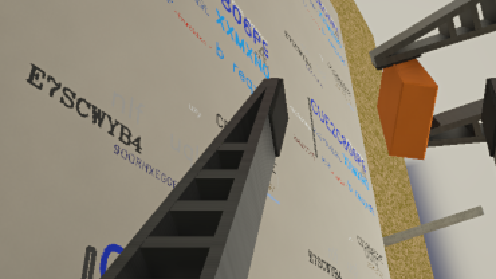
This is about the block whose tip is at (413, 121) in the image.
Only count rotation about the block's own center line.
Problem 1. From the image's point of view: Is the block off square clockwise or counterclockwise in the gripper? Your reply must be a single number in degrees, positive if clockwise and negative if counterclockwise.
+25
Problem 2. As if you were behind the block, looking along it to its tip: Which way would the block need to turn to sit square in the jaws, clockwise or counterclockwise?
clockwise
